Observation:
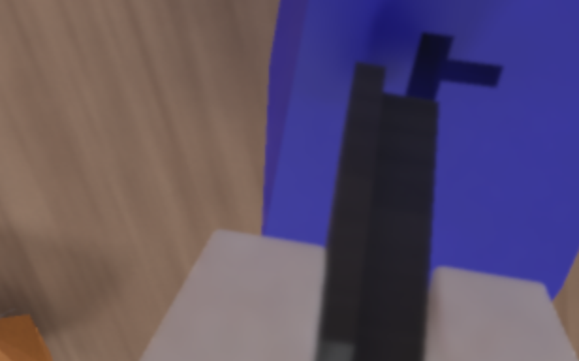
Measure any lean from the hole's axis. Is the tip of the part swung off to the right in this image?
Yes.

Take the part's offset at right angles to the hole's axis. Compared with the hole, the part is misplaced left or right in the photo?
Left

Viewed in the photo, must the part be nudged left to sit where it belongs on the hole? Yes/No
No

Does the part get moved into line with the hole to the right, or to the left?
right

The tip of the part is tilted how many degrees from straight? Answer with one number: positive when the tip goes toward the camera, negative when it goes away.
-8°
